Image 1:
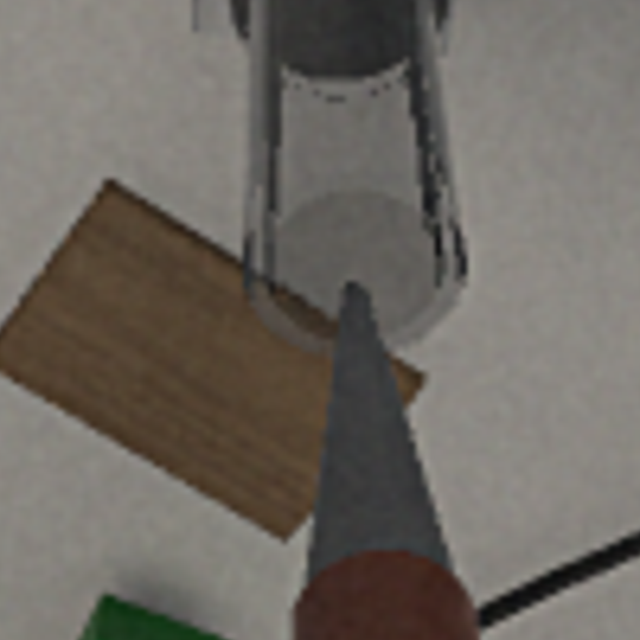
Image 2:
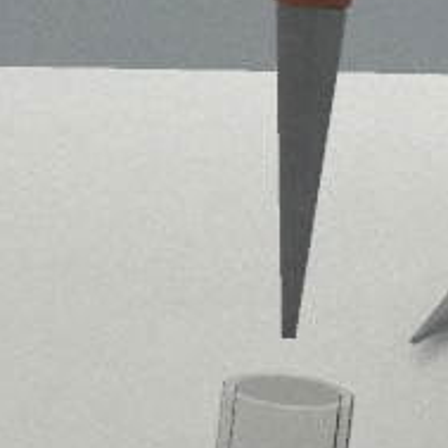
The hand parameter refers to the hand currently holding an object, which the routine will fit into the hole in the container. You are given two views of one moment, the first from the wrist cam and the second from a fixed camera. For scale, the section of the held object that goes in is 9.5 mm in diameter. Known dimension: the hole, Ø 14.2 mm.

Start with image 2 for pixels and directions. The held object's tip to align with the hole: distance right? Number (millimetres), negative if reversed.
0.9
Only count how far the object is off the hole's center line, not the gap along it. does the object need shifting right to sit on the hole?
yes
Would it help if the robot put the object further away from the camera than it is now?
No
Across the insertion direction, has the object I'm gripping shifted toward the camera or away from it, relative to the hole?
It has shifted away from the camera.
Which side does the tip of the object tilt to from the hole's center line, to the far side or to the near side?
near side
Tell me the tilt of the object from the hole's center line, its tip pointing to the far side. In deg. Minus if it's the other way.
-7
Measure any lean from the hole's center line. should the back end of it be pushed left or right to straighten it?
right
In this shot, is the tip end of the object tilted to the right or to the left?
It's tilted to the right.
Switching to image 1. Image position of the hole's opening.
(354, 267)
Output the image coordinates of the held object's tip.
(355, 292)
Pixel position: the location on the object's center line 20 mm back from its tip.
(366, 420)
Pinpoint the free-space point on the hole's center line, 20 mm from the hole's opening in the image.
(362, 418)
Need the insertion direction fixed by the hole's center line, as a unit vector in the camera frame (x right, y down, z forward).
[0.00, -0.56, 0.83]
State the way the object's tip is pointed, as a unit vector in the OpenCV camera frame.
[-0.01, -0.45, 0.89]
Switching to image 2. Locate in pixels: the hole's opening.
(288, 390)
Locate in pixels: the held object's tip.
(288, 338)
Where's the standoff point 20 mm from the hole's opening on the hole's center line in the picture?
(306, 242)
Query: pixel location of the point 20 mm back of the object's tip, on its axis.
(299, 187)
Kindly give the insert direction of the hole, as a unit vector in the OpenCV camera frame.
[-0.12, 0.98, 0.13]
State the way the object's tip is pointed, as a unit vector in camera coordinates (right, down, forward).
[-0.07, 1.00, 0.01]
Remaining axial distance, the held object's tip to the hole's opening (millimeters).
6.7 mm
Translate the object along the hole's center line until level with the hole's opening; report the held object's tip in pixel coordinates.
(282, 386)
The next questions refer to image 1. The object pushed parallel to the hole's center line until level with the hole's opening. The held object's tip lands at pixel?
(353, 246)
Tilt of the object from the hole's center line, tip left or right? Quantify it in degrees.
left, 1°
